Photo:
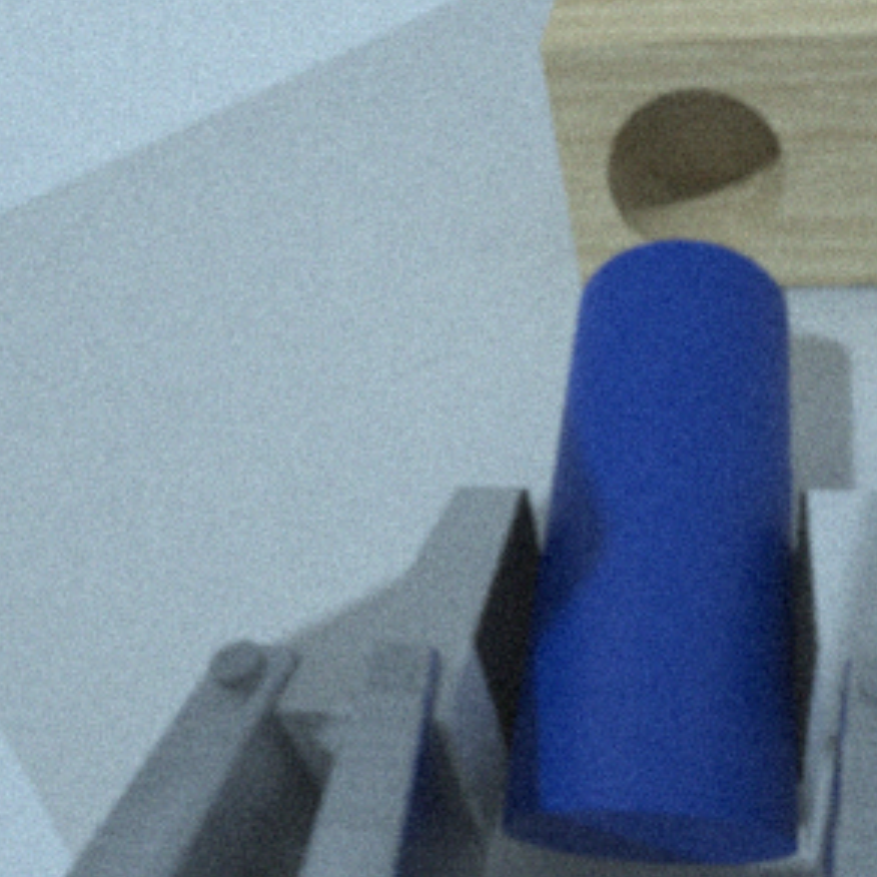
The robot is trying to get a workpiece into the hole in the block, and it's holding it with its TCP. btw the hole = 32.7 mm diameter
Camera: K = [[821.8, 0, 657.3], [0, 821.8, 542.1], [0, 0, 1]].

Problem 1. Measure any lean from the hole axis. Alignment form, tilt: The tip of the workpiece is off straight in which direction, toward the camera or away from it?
The tip is off straight by 5° toward the camera.
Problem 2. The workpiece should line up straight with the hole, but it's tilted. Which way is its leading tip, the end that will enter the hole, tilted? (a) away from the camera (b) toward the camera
b
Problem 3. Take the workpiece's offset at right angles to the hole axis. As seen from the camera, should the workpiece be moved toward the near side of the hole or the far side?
far
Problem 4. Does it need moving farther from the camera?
Yes.
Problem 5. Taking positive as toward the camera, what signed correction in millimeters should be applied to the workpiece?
-2 mm
